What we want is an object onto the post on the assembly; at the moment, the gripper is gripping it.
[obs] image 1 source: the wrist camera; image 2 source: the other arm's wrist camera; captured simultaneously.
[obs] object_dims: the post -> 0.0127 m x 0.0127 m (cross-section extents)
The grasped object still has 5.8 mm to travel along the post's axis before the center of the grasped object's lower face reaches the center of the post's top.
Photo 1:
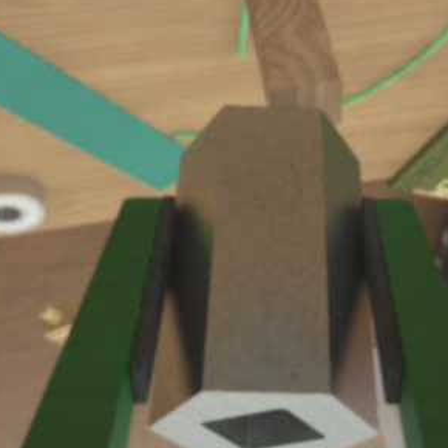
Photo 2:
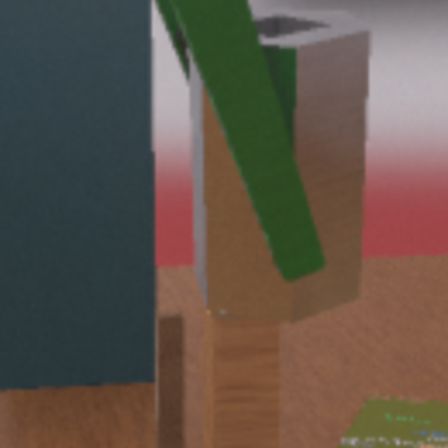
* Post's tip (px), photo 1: (307, 108)
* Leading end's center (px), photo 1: (270, 157)
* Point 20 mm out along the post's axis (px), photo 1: (332, 204)
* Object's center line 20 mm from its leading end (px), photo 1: (268, 256)
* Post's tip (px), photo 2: (240, 308)
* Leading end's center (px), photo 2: (274, 286)
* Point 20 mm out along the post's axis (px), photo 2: (240, 204)
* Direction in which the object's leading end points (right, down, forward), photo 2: [0.06, 0.90, 0.43]
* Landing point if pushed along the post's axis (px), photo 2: (274, 317)
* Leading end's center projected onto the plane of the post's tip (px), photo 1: (264, 131)
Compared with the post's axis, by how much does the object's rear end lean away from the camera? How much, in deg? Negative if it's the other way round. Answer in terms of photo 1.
-5
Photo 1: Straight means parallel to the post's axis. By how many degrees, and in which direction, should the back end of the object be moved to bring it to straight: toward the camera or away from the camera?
5°, away from the camera
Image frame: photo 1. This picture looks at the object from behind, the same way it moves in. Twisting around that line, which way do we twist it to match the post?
Clockwise.
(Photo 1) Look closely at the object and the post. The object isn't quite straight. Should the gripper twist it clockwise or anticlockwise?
clockwise
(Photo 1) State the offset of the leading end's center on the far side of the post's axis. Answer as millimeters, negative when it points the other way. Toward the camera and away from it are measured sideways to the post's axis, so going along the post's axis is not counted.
3.5
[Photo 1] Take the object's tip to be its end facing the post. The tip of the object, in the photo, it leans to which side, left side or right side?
right
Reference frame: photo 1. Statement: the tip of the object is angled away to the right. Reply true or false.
true
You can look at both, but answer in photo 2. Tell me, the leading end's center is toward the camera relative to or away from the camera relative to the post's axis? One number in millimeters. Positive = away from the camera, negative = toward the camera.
-6.4
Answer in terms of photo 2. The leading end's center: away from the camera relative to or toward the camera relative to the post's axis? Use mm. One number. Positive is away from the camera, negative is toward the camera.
-6.4
